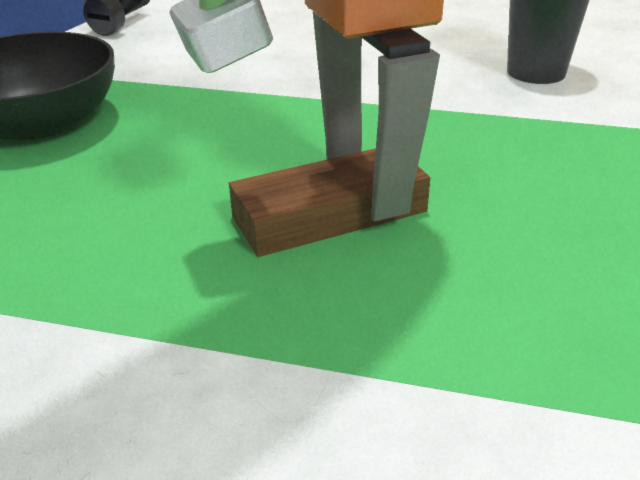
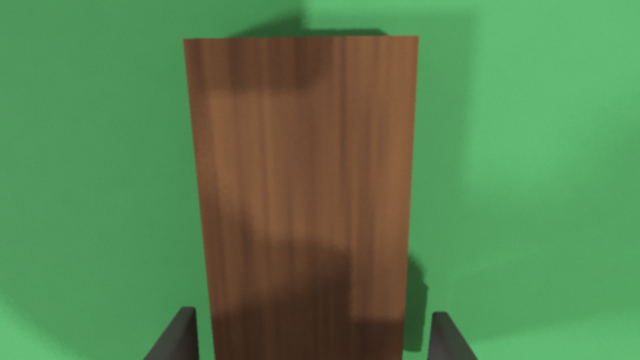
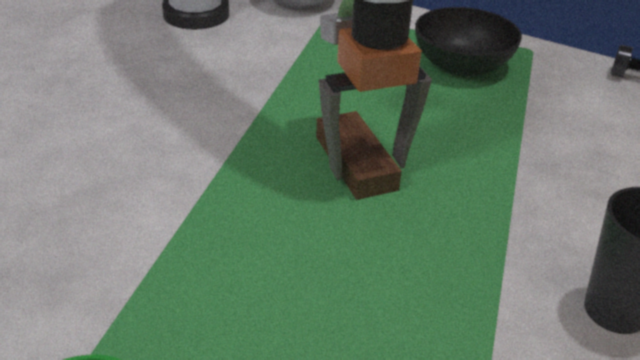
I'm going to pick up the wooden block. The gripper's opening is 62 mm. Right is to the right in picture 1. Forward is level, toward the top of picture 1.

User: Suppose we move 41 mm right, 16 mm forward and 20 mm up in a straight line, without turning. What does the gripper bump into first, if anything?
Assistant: Nothing
